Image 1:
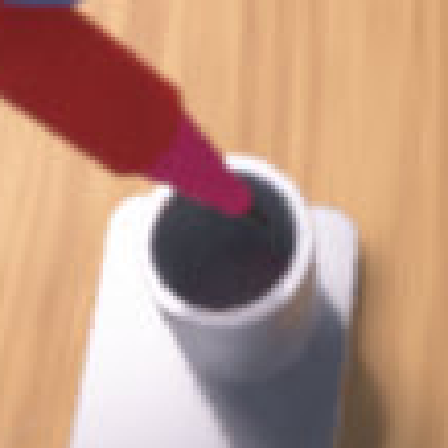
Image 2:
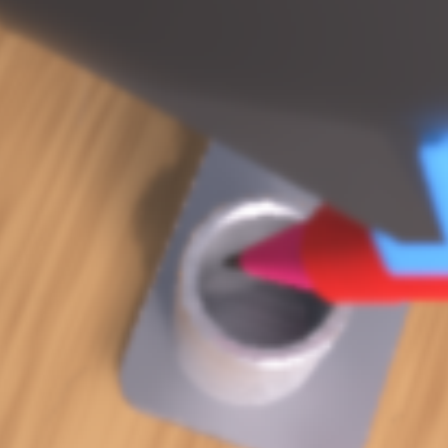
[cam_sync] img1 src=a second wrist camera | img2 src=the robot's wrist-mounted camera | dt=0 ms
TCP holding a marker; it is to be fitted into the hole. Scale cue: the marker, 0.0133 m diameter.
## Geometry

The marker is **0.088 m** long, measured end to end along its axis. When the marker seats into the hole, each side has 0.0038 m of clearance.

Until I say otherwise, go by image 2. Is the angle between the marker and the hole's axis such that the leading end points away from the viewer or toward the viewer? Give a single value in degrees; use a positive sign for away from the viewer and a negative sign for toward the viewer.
4
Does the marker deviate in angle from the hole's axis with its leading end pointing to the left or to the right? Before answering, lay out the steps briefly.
Leading end at (226, 262)
30 mm back along its center line: (352, 249)
If it were straight, that would be at (248, 186)
The difference has a component of 119.7 px to the right
At about 8.4 px/mm, that's 119.7 / 8.4 = 14.2 mm
Its top leans asin(14.2 / 30) = 28° that way, so its leading end points to the left
Final answer: Left
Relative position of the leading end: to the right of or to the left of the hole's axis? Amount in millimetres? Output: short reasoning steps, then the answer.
Leading end at (226, 262), hole at (269, 277)
Gap along the axis ≈ 3.8 mm
Pushed straight in, it lands at (224, 270)
Its miss has a component of 44.8 px to the left
Scale that way ≈ 6.86 px/mm
Offset = 44.8 / 6.86 = 6.5 mm
Final answer: 6.5 mm left
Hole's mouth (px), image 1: (223, 239)
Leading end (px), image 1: (267, 222)
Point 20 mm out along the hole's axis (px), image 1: (205, 181)
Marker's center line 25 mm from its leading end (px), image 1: (158, 140)
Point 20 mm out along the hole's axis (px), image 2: (287, 233)
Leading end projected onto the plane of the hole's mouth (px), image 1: (269, 232)
